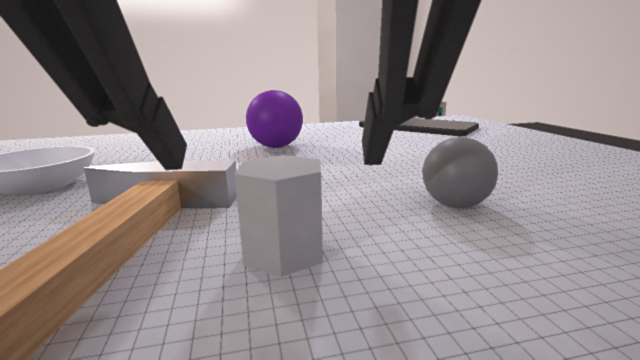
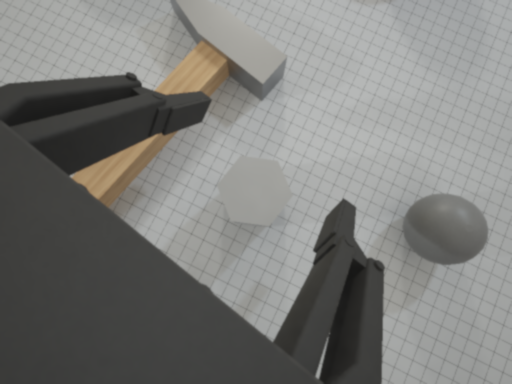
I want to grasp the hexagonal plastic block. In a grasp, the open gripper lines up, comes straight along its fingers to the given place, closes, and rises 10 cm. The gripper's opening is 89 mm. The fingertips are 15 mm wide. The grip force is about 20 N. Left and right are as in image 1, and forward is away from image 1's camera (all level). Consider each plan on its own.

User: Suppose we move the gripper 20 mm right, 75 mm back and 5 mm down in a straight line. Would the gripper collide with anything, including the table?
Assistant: No.

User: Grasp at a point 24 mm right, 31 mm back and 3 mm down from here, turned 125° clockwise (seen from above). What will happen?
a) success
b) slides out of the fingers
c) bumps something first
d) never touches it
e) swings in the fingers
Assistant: b

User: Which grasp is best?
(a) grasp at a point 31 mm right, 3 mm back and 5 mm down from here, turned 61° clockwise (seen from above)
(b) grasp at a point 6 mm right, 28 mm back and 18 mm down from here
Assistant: (b)
